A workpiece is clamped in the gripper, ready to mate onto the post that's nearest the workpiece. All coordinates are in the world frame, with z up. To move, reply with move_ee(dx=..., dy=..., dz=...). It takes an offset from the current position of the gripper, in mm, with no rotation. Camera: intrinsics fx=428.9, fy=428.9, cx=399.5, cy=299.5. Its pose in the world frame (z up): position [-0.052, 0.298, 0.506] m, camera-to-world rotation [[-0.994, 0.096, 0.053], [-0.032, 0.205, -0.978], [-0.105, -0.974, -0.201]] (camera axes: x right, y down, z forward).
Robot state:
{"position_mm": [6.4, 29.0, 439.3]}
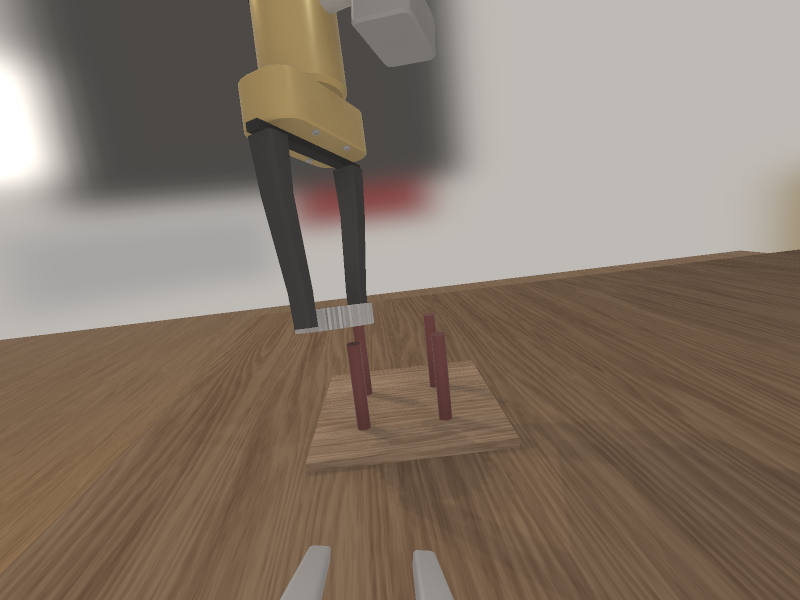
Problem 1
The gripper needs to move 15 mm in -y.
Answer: move_ee(dx=0.0, dy=-15.0, dz=0.0)
